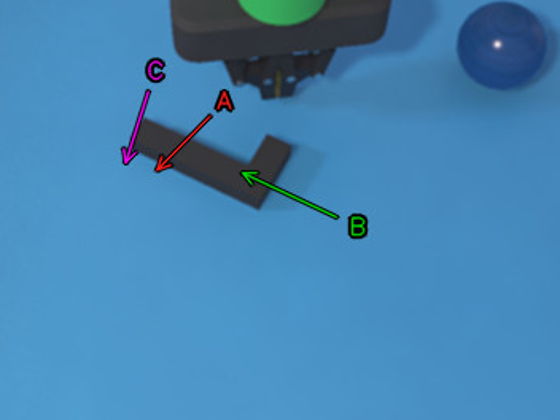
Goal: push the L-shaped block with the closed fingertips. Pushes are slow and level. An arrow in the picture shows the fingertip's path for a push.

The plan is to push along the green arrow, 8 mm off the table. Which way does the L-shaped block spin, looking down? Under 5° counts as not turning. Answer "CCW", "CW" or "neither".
neither
